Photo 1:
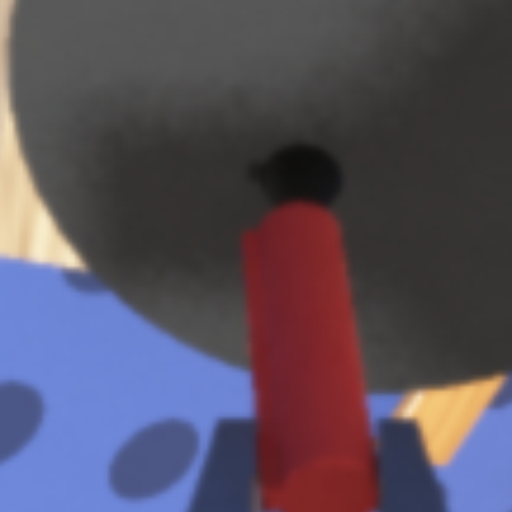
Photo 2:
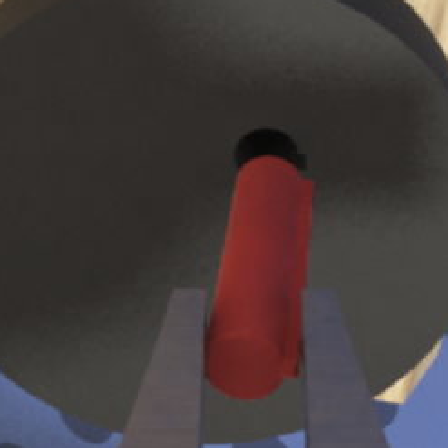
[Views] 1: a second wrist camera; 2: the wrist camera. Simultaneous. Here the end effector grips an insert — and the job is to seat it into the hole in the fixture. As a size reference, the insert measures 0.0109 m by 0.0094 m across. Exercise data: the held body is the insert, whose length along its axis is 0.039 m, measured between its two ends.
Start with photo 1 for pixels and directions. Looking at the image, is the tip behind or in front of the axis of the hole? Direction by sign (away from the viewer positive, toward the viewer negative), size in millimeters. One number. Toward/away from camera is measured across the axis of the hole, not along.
2
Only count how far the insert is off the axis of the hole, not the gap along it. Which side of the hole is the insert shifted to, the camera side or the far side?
The far side, 2 mm.
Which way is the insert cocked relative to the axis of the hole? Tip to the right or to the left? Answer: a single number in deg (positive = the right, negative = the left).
-5.1
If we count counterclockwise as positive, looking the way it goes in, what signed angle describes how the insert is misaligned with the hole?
11.2°
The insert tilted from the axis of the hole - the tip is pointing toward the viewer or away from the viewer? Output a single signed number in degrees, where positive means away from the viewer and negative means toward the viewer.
-3.7
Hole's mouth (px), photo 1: [301, 179]
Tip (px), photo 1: [297, 234]
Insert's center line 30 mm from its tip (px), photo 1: [321, 431]
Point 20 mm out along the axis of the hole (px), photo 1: [299, 281]
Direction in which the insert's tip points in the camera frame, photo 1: [-0.09, -0.41, 0.91]
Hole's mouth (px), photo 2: [266, 156]
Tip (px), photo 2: [269, 183]
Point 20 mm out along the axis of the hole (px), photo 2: [267, 242]
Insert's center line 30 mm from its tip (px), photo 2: [250, 319]
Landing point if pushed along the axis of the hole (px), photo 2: [269, 147]
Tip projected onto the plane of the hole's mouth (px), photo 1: [298, 191]
